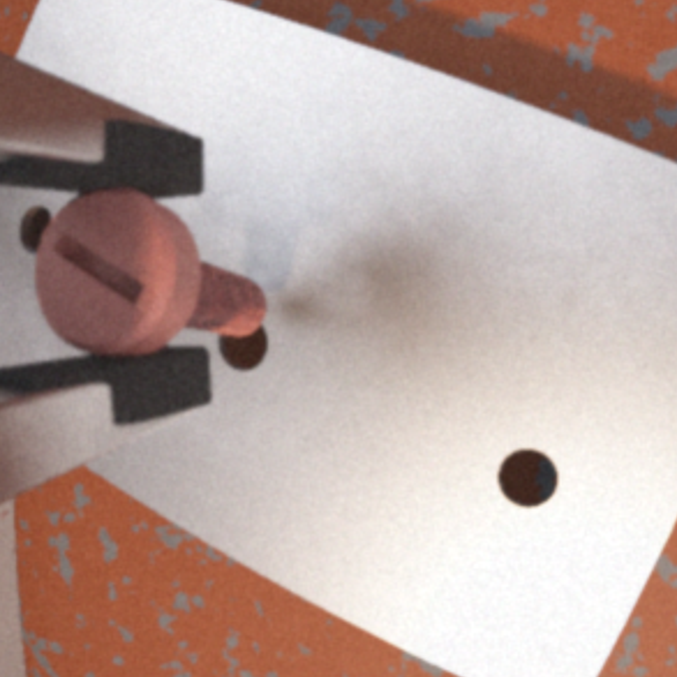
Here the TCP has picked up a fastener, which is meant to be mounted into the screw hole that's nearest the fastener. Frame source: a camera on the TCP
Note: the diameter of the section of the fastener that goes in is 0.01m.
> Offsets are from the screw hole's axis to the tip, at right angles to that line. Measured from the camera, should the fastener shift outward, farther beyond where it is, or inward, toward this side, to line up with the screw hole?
Outward

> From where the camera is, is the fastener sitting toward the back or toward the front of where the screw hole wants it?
front

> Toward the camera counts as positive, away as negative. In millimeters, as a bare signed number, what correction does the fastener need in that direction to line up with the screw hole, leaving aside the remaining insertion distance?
-5.6

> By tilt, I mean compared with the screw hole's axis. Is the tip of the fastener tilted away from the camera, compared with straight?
Yes

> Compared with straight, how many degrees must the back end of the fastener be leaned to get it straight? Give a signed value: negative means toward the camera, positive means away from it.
+8°

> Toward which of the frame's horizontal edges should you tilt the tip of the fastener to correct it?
Toward the top edge

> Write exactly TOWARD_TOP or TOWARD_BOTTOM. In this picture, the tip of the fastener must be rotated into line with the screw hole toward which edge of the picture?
TOWARD_TOP

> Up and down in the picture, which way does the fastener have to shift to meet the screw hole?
Down

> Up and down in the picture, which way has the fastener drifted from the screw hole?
Up

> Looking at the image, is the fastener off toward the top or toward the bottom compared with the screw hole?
It's off toward the top of the image.
